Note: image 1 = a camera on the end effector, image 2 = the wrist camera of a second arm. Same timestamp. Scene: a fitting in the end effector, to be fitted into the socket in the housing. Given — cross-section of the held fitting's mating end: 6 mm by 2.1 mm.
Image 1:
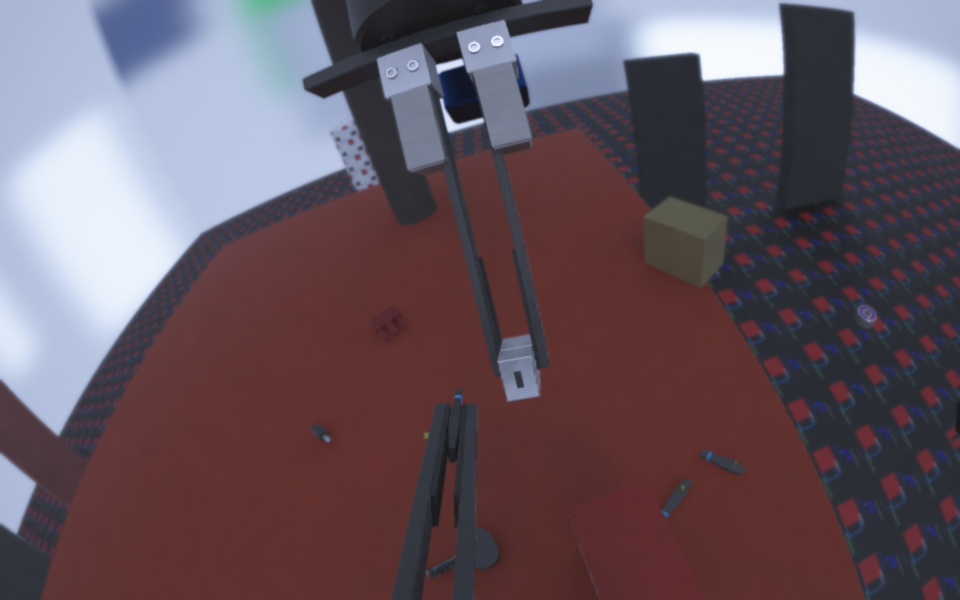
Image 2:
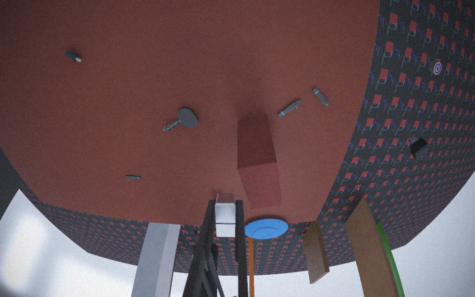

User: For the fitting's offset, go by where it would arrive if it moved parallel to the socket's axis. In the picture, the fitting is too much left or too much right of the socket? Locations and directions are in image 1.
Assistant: Too much left

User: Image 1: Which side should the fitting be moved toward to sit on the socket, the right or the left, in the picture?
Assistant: right

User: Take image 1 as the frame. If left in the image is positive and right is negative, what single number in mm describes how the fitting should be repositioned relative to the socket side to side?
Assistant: -18.4 mm

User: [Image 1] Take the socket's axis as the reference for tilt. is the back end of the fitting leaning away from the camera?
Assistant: no

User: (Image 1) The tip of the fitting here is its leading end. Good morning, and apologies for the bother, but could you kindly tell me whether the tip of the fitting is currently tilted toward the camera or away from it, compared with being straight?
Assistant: Away

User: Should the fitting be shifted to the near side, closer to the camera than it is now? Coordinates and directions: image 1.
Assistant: Yes

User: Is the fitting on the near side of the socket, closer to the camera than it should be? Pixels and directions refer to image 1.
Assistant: No

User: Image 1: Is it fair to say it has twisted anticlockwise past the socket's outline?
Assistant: No

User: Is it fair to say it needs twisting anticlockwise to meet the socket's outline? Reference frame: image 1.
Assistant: Yes

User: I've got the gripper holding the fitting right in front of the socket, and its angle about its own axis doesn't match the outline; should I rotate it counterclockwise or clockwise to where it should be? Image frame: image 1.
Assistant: Rotate it 14° counterclockwise.

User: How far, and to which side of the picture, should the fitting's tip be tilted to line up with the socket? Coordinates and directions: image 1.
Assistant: 7° to the right
